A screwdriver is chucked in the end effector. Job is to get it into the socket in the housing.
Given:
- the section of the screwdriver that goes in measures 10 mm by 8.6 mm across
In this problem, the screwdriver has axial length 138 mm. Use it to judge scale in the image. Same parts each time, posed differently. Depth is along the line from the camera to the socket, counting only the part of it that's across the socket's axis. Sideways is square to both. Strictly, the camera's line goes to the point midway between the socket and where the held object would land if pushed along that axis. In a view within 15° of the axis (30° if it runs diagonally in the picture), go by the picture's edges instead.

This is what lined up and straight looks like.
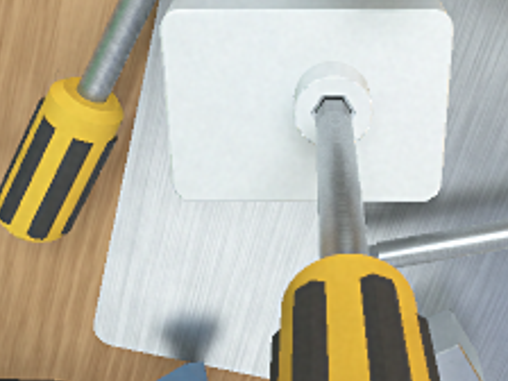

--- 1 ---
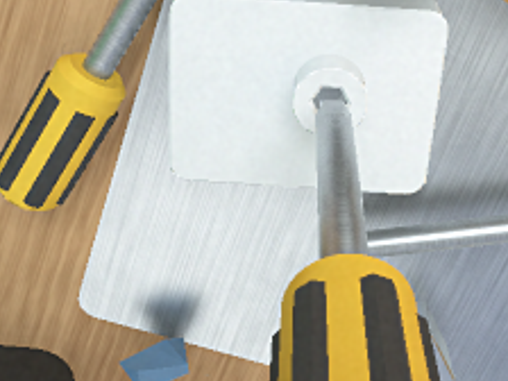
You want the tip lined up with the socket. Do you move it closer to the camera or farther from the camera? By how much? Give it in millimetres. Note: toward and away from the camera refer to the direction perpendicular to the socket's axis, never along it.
2 mm farther
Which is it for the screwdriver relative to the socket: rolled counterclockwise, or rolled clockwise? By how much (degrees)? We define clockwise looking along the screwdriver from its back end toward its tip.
4° counterclockwise
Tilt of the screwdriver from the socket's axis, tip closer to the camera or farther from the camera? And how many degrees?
0°

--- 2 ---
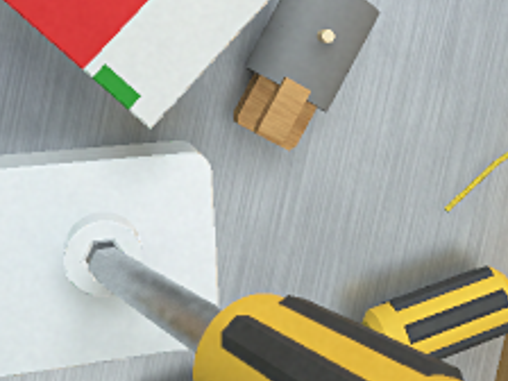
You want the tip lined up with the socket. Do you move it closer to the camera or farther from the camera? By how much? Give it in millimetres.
2 mm farther
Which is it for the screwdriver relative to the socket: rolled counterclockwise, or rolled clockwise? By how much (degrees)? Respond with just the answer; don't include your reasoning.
0°
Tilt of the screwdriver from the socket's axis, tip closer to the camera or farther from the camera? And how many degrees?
2° farther

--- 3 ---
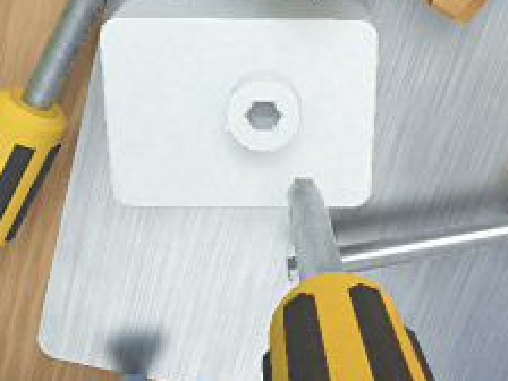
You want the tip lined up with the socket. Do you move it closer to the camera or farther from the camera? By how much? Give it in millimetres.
18 mm closer
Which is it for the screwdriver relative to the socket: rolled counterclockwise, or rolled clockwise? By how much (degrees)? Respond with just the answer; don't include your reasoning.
1° counterclockwise
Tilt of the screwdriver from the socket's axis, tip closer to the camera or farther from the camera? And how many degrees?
9° farther

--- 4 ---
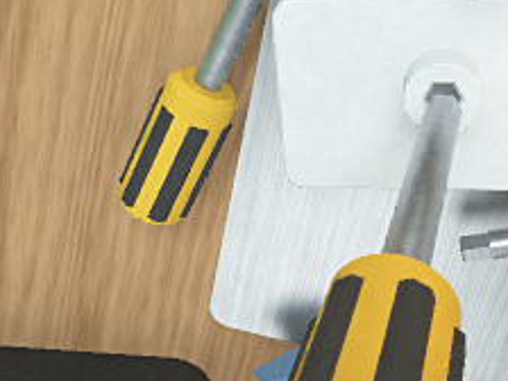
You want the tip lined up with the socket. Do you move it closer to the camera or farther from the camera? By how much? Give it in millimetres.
0 mm
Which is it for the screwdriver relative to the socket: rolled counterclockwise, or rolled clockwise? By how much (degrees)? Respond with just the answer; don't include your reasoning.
5° clockwise

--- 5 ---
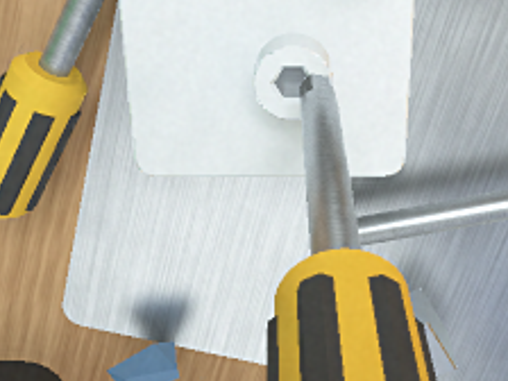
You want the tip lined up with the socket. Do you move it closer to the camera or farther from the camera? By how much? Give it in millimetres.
0 mm
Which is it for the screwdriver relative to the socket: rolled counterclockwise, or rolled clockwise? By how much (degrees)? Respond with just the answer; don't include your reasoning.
11° clockwise
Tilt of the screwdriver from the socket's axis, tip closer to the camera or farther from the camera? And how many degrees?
4° closer

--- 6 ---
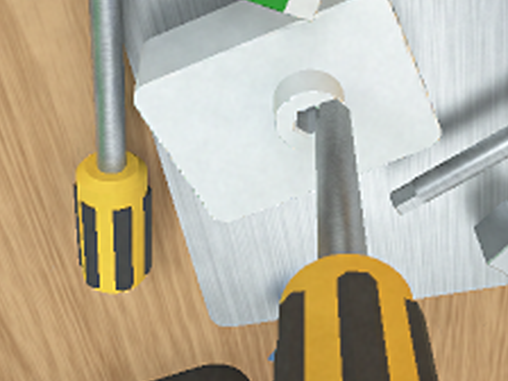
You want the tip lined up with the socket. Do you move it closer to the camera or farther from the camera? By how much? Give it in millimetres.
10 mm farther
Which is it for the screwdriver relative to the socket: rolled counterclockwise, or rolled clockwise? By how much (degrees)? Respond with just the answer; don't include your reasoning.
6° clockwise
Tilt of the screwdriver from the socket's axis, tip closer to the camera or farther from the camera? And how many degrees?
12° farther

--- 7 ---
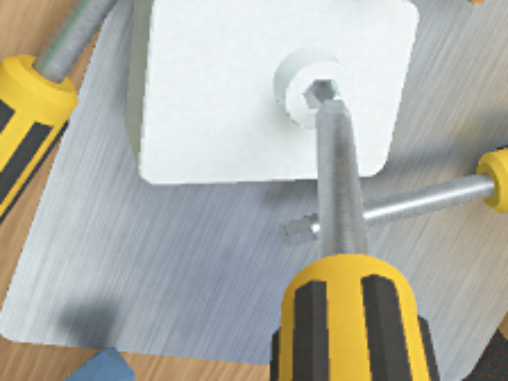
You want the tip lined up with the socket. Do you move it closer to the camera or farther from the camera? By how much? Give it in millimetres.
2 mm farther
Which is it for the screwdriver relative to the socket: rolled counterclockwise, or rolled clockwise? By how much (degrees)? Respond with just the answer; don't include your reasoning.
8° counterclockwise
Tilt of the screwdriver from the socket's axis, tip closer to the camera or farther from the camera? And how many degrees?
15° farther
